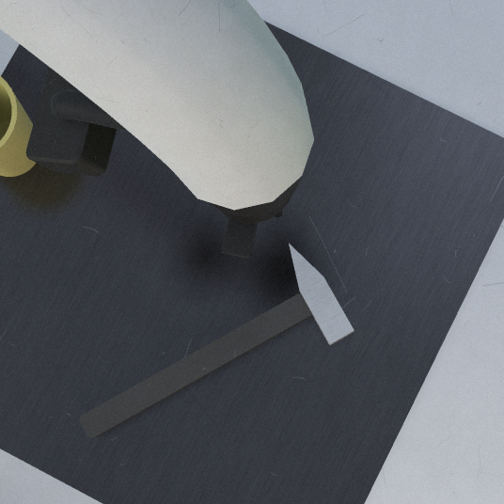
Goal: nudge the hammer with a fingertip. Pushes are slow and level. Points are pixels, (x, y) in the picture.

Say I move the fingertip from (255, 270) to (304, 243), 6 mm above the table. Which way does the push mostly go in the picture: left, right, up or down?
right

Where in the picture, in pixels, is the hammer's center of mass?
(304, 309)

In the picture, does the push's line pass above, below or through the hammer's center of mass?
Above it

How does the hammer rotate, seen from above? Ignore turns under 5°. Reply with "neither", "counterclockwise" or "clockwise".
clockwise
